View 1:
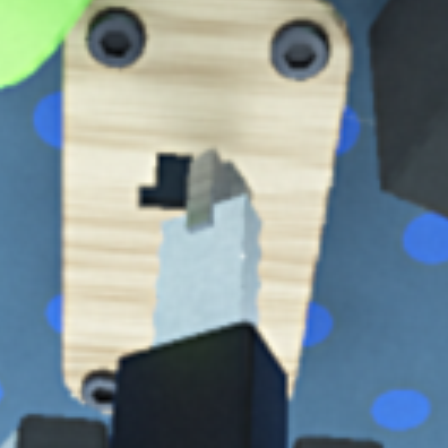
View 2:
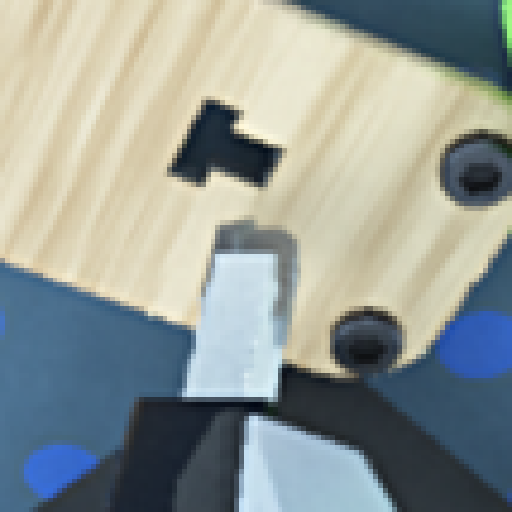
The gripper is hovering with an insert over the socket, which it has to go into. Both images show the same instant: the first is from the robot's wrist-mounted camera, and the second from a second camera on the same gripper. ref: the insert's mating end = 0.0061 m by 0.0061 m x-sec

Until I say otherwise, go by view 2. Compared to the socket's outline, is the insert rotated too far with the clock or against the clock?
against

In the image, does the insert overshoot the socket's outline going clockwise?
No.

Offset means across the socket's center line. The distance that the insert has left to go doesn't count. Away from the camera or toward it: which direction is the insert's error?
Away from the camera.

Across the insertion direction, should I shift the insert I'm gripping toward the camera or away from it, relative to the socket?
I should shift it toward the camera.

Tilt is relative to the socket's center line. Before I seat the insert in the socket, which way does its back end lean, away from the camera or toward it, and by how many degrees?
Toward the camera, by 3 degrees.

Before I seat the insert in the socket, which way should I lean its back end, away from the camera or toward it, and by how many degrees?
Away from the camera, by 3 degrees.

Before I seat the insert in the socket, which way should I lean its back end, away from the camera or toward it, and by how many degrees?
Away from the camera, by 3 degrees.

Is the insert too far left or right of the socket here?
right

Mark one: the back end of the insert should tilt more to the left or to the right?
right
